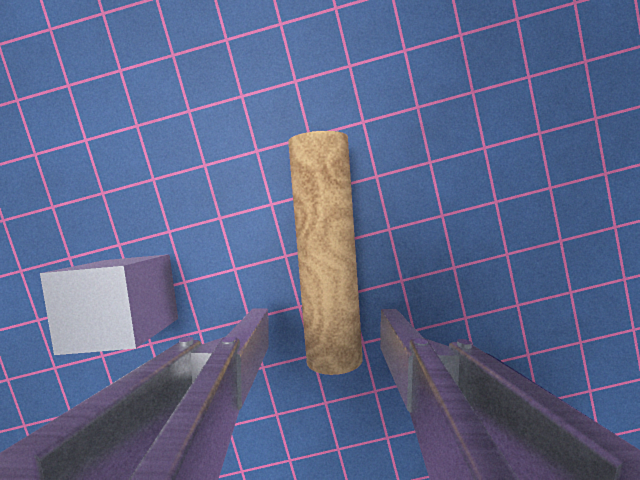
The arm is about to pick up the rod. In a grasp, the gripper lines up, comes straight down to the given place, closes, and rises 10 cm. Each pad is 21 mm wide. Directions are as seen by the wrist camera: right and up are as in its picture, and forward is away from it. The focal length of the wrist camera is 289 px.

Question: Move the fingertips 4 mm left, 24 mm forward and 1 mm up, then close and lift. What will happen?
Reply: It's held firmly, and lifts cleanly.
